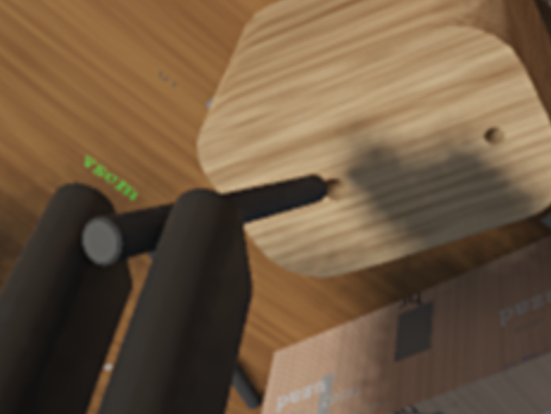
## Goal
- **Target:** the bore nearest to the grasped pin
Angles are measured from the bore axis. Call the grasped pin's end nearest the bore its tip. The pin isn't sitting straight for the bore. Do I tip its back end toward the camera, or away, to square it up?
Away
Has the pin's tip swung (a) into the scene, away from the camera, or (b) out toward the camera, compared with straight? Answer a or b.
a
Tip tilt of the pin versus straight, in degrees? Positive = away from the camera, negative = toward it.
+30°
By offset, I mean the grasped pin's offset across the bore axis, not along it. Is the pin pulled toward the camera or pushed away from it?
pulled
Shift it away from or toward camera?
Away
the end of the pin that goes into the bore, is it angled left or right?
right
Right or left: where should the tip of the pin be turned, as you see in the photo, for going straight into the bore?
left
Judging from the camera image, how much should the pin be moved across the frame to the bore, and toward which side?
3.2 mm toward the right
